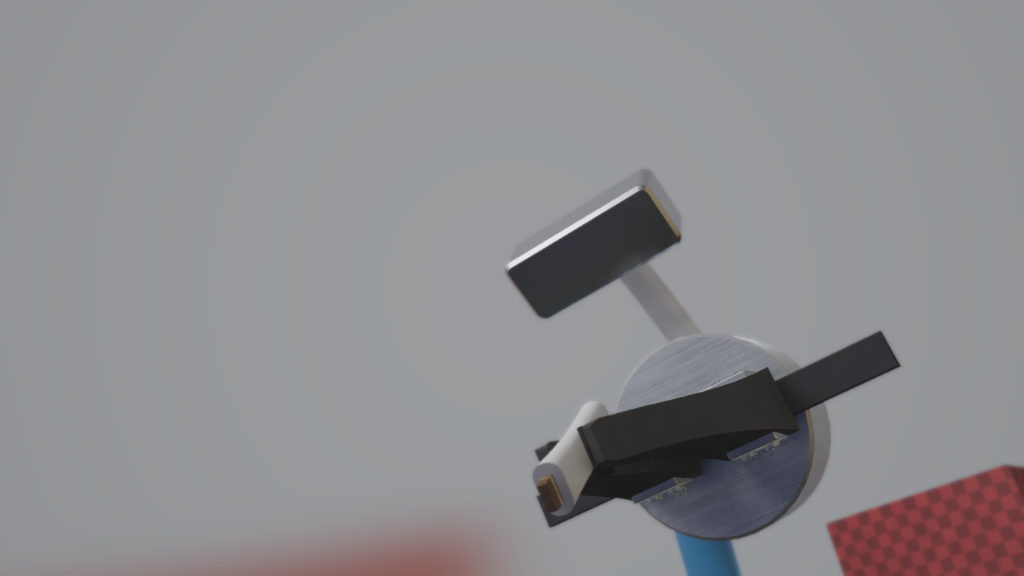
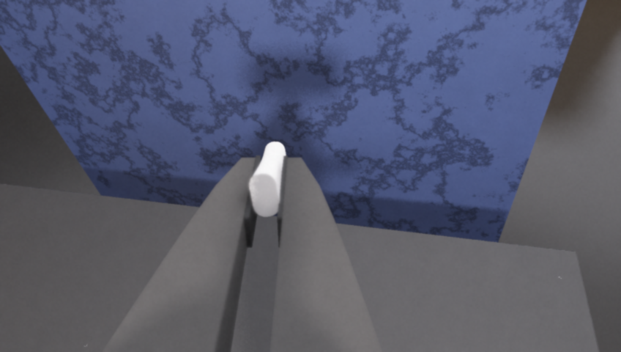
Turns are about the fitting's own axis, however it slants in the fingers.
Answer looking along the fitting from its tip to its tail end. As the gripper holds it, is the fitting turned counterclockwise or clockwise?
clockwise

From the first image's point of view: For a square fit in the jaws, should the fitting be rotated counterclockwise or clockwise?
counterclockwise

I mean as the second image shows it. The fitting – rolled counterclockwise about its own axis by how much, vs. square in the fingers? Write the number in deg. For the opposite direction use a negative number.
+8

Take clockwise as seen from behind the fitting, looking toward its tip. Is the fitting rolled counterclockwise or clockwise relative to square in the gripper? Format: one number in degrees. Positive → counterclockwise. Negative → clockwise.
+8
